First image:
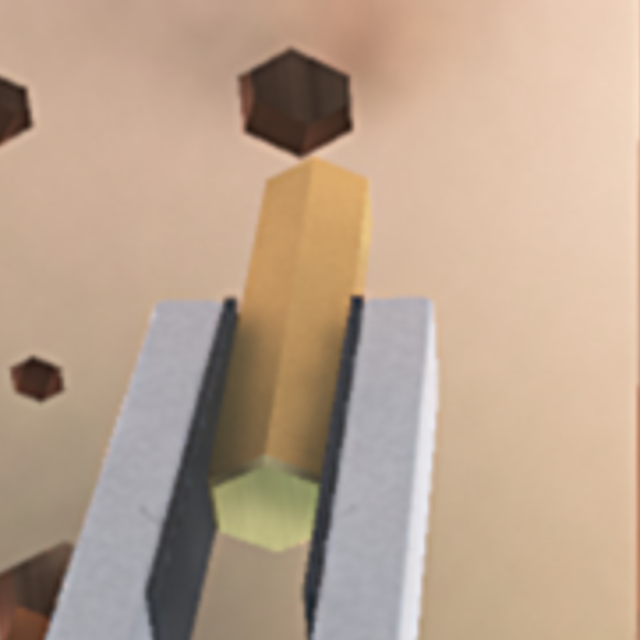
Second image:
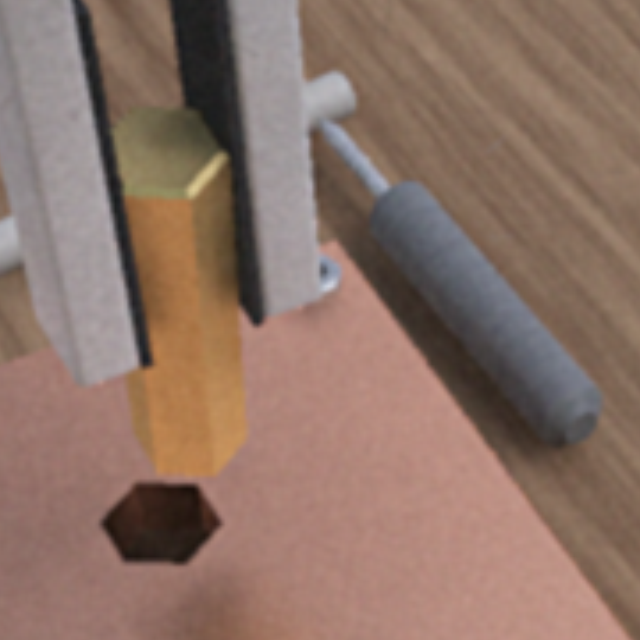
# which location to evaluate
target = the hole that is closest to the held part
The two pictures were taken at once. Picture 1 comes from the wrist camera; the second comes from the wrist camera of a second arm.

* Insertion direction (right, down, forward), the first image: [-0.01, -0.43, 0.90]
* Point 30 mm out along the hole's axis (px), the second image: (114, 282)
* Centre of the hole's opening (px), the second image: (161, 522)
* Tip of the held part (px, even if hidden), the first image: (320, 198)
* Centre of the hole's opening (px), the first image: (295, 104)
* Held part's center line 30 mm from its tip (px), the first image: (280, 449)
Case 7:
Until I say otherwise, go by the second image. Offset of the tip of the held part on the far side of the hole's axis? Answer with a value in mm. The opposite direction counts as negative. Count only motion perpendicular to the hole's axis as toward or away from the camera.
-1.8
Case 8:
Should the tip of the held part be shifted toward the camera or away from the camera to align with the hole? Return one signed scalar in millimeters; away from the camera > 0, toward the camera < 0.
+1.8
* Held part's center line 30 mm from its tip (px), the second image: (166, 202)
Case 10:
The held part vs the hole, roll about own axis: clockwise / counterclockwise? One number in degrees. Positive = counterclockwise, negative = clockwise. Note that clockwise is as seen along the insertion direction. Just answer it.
0.0
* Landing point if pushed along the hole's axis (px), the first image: (334, 130)
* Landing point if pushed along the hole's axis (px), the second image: (205, 529)
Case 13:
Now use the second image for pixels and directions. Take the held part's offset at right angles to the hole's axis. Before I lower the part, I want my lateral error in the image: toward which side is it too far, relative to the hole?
The right.
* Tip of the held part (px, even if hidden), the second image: (190, 438)
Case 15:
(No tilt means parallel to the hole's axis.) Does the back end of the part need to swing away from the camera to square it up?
Yes
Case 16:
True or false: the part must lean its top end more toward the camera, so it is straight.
False
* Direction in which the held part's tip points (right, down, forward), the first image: [-0.01, -0.55, 0.83]
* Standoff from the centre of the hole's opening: 12.3 mm
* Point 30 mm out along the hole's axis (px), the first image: (250, 283)
